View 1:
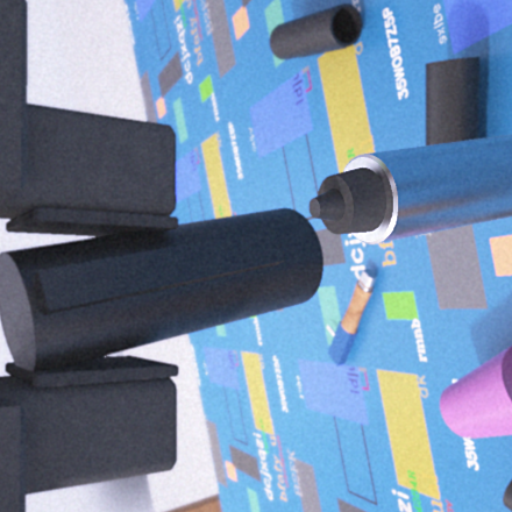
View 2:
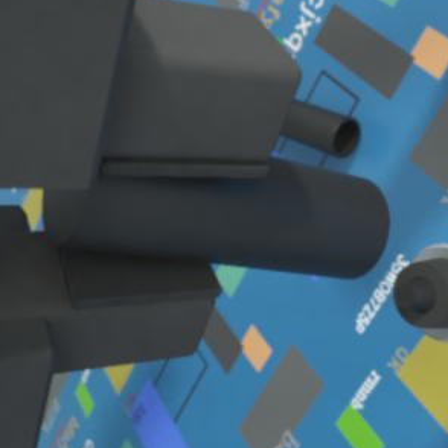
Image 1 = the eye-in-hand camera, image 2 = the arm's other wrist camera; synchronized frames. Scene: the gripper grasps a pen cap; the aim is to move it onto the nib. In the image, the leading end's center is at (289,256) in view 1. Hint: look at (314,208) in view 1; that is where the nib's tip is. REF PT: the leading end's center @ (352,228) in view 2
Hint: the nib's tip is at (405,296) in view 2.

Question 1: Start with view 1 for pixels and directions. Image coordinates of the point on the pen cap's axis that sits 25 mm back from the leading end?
(170,281)
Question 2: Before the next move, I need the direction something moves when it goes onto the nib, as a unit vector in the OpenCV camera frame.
[0.92, -0.18, 0.35]
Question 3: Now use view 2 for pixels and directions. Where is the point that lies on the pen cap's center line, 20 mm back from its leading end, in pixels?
(257,211)
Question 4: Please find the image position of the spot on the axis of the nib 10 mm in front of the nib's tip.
(371,299)
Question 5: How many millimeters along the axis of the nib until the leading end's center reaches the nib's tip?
12.9 mm
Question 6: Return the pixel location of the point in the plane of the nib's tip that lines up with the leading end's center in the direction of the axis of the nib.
(396,229)
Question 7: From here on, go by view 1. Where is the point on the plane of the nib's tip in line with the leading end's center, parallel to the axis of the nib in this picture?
(348,244)
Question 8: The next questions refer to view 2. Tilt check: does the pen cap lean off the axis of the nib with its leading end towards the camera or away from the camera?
Towards
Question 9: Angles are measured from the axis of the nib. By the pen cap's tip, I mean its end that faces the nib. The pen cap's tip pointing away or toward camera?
toward
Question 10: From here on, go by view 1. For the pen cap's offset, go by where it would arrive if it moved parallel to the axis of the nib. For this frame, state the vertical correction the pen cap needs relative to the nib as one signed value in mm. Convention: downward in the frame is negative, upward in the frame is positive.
+8.1 mm
